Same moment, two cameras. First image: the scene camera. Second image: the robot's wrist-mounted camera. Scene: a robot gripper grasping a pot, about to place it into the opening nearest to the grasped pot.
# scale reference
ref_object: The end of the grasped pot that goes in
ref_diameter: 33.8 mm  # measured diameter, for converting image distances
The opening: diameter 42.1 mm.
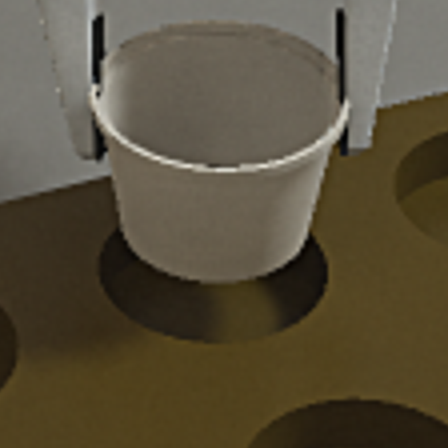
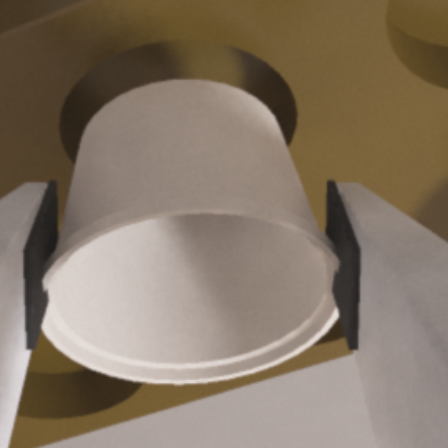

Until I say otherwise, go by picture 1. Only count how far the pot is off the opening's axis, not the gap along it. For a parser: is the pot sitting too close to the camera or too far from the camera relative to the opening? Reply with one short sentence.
It is too far from the camera.
